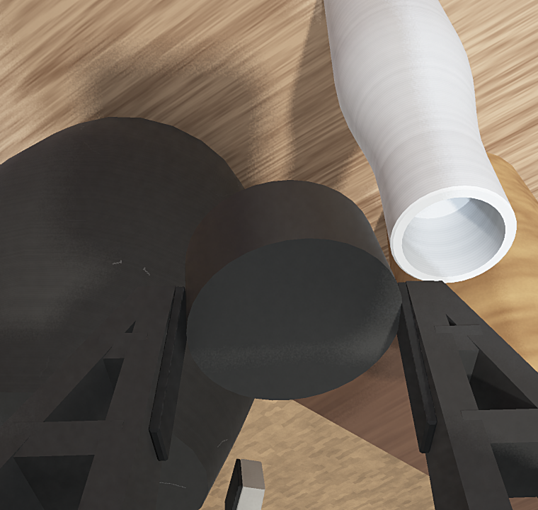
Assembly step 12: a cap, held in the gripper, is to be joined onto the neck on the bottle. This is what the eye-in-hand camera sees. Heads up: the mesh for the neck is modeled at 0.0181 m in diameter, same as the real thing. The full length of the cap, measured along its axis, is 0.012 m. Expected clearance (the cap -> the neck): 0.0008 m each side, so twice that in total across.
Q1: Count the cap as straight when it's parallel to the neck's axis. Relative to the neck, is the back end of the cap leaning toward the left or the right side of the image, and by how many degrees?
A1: Toward the right side, 9 degrees
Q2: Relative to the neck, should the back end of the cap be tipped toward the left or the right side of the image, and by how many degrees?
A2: Toward the left side, 9 degrees
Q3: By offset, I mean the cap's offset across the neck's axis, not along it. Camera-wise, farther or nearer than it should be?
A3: Nearer
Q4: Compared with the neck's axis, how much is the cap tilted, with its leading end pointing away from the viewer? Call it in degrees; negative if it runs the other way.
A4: +2
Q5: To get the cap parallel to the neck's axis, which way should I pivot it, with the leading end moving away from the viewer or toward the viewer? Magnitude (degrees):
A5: 2° toward
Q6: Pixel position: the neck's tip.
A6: (453, 239)
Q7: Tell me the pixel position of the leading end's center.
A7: (282, 262)
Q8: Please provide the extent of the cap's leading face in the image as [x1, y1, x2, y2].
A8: [185, 178, 373, 331]
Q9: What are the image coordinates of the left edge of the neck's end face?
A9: (390, 249)
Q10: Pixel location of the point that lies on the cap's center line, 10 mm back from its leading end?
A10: (294, 316)
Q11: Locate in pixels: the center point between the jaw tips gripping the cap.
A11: (291, 299)
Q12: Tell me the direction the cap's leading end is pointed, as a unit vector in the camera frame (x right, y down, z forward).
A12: [-0.18, -0.59, 0.79]
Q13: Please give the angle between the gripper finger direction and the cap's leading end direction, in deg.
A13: 9
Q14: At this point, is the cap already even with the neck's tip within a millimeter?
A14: no
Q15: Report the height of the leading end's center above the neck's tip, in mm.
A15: 9.7
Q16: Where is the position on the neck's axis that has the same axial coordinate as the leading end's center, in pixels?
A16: (468, 286)
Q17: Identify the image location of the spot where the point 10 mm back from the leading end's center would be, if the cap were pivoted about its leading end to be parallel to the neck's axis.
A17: (281, 321)
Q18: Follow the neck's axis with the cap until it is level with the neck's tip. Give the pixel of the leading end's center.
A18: (282, 215)
